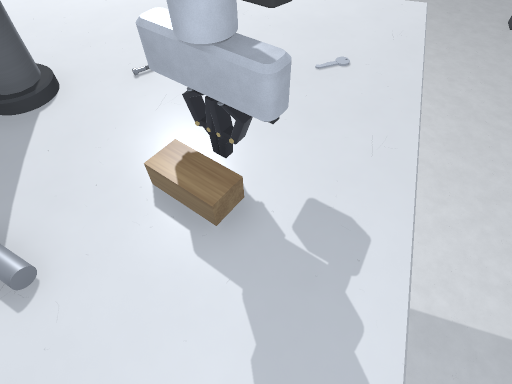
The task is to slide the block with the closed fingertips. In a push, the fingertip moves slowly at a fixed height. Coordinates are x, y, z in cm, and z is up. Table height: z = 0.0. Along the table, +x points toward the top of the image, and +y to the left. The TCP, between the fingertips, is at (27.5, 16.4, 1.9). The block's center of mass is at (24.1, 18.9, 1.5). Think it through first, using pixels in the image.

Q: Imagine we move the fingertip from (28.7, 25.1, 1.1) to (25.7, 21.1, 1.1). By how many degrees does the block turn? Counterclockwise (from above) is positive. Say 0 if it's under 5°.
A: Center of mass: (194, 180)
Path: (141, 150) to (174, 170)
The line of the push goes through the center of mass.
That leaves almost no lever to turn it.
Answer: 0
